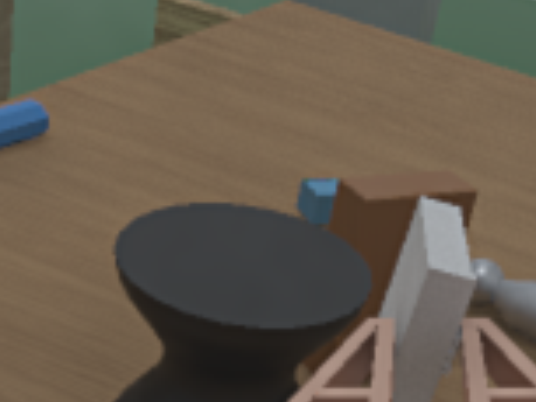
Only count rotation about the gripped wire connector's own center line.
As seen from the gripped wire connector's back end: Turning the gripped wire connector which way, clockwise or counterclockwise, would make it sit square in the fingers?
counterclockwise
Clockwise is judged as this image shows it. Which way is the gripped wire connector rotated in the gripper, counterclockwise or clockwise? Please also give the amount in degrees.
clockwise, 18°
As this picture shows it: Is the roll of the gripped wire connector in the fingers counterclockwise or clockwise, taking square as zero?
clockwise
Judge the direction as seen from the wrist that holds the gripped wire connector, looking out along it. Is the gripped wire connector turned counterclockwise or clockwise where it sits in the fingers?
clockwise
